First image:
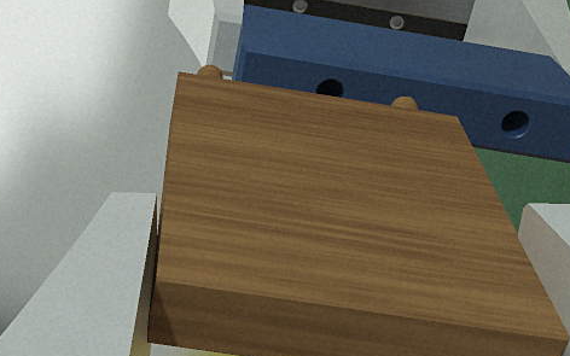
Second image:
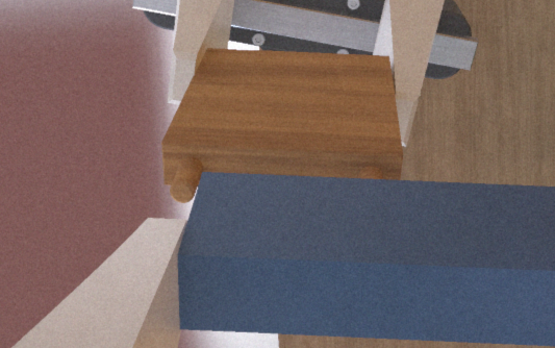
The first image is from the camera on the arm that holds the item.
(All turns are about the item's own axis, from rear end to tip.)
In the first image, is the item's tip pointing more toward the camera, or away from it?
away
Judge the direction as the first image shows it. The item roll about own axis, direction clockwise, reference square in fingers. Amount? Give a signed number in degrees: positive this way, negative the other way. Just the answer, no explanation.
8
